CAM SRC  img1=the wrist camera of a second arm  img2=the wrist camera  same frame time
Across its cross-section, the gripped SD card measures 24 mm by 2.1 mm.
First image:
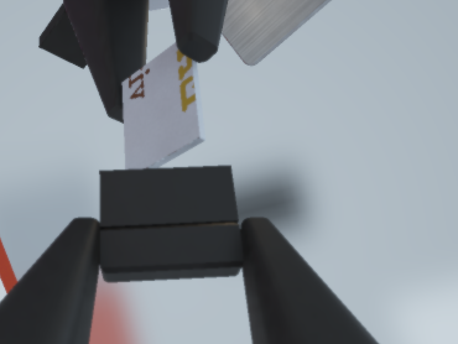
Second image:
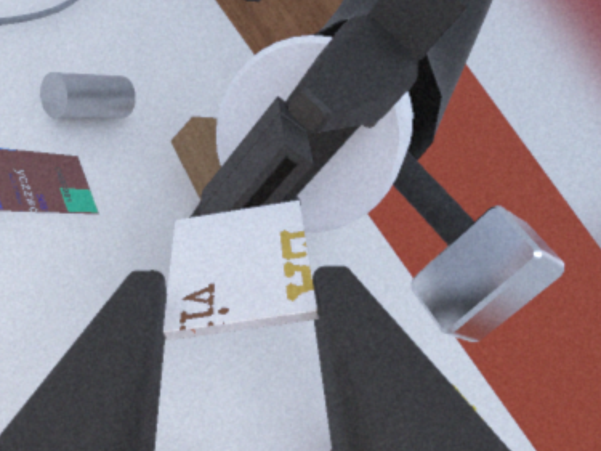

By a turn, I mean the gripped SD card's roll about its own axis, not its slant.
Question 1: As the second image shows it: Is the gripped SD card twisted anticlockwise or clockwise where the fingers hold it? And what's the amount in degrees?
Anticlockwise, 9.0°

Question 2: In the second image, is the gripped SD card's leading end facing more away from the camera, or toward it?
Away

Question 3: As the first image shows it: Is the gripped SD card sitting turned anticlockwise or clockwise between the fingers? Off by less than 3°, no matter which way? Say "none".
Clockwise
